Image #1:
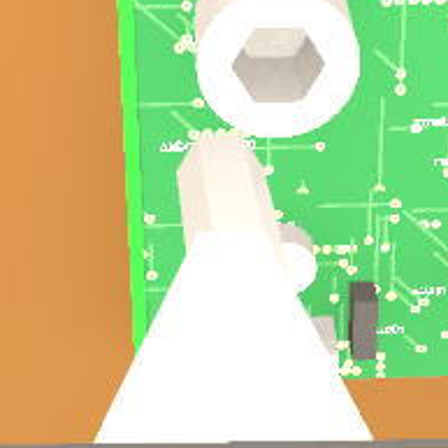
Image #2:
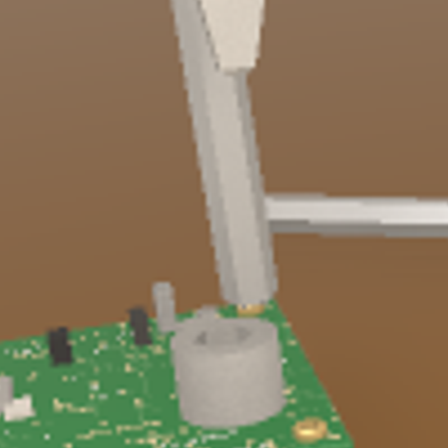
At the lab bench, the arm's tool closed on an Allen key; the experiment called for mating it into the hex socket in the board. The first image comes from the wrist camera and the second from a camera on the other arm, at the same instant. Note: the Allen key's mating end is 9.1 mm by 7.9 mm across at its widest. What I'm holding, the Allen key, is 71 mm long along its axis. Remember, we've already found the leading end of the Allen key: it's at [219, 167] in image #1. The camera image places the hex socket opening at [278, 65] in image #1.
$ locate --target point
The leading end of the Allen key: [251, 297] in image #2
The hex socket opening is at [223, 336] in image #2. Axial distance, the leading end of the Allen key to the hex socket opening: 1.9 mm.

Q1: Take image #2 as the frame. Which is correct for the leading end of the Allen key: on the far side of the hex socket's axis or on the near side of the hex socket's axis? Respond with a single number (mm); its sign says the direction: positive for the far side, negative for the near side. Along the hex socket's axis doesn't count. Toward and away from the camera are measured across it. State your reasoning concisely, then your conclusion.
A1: Image #2: leading end at [251, 297], hex socket at [223, 336]
Image #1: leading end at [219, 167], hex socket at [278, 65]
Let g be the gap along the axis, d the offset away from image #2's camera, and s the offset to the right in image #2
s ≈ 5.1 mm
In image #2 it looks 5.6 mm out along the axis: 0.94 g + 0.34 d = 5.6
In image #1 it looks 9.6 mm out along the axis: 0.44 g + 0.87 d - 0.22 s = 9.6
Solving: g = 1.8 mm, d = 11.4 mm
So: 11.4

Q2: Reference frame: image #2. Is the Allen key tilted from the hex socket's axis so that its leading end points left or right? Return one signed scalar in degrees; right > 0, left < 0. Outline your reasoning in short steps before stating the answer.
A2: Leading end at [251, 297]
30 mm back along its center line: [222, 120]
If it were straight, that would be at [228, 114]
The difference has a component of 6.5 px left
At about 6.51 px/mm, that's 6.5 / 6.51 = 1.0 mm
Its rear end leans asin(1.0 / 30) = 2° that way, so its leading end points right
So: 2

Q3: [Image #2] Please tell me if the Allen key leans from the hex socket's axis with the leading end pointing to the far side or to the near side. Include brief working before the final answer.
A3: If it were straight, the Allen key would be seen about 71° from end-on
It's seen about 66° from end-on
Its rear end leans 71 - 66 = 5° to the near side, so its leading end points to the far side
So: Far side

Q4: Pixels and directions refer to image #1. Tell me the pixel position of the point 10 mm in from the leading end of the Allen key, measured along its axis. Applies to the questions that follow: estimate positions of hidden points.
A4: [227, 208]

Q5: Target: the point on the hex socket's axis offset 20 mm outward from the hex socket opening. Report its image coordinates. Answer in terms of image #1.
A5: [292, 160]

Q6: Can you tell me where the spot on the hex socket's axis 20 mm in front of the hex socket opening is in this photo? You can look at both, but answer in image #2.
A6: [207, 212]

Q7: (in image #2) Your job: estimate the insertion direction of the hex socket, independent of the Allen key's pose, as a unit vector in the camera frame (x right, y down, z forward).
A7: [0.09, 0.91, 0.41]

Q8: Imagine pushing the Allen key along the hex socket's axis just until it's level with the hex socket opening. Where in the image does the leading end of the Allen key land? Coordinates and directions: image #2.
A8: [252, 308]

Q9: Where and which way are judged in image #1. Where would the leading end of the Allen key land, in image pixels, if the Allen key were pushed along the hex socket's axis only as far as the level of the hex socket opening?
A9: [219, 159]
